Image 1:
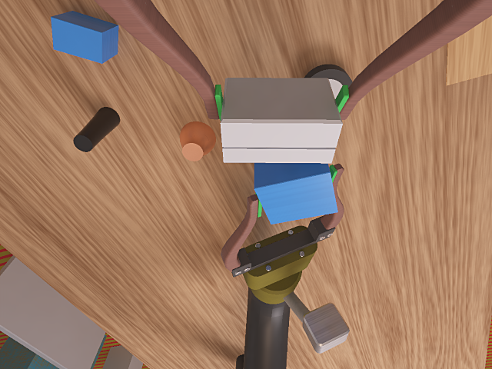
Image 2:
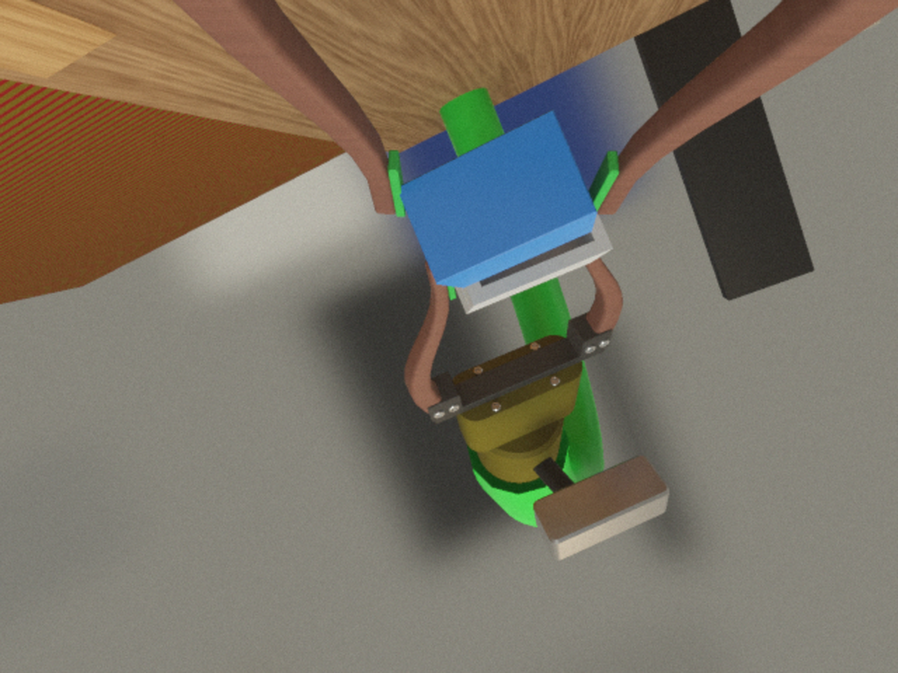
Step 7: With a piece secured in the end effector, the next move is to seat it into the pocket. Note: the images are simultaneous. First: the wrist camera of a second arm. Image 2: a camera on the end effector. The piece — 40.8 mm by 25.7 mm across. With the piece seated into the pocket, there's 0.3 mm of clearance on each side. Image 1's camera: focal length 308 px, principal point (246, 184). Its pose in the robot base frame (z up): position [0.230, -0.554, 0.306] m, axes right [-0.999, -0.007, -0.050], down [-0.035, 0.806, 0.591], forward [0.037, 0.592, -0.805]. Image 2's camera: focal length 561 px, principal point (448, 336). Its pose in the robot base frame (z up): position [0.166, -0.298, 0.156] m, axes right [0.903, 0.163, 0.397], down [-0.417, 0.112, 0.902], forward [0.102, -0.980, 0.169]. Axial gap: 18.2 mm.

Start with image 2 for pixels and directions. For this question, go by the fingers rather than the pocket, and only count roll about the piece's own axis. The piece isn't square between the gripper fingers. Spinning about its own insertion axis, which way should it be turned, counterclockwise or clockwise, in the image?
clockwise
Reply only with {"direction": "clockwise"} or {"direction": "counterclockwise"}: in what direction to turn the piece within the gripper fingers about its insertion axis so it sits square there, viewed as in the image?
{"direction": "clockwise"}
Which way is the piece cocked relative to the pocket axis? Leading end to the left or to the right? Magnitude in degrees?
right, 17°
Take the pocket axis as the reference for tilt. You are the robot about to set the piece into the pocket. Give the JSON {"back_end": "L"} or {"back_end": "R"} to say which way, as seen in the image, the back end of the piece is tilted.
{"back_end": "L"}
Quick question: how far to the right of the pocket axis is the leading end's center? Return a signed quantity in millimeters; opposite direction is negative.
-8.0
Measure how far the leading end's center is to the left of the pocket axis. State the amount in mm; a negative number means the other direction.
8.0
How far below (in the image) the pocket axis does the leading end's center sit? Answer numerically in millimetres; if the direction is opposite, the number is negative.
3.2
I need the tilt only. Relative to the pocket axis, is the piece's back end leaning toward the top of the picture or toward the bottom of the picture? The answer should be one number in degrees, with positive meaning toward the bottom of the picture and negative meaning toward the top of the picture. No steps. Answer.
8
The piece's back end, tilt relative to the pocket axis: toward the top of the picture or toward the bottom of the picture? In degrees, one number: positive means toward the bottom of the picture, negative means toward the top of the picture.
8
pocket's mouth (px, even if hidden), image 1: (275, 138)
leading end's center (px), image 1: (288, 163)
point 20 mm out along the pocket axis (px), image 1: (273, 166)
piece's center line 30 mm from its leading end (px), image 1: (299, 197)
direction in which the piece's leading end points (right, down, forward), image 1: [-0.32, -0.64, -0.70]
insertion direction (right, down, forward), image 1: [0.00, -0.67, -0.75]
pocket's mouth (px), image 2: (523, 227)
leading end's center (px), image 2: (509, 220)
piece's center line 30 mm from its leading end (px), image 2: (496, 203)
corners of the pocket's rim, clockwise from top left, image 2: (450, 213), (563, 168), (594, 240), (481, 287)
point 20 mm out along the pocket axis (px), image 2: (537, 208)
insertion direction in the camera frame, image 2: [-0.08, 0.08, 0.99]
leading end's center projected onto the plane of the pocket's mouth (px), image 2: (499, 236)
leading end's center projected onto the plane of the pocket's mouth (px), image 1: (292, 138)
